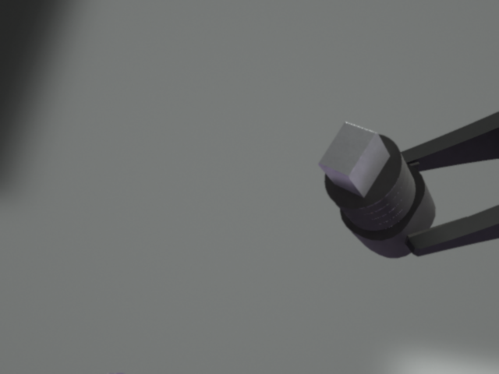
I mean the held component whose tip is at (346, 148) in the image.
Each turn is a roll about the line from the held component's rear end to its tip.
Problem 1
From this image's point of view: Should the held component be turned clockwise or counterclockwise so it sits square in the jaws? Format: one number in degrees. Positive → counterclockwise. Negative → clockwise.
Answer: -27.0

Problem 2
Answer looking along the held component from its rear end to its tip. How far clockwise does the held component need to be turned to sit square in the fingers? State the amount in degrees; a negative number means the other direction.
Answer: -27.0
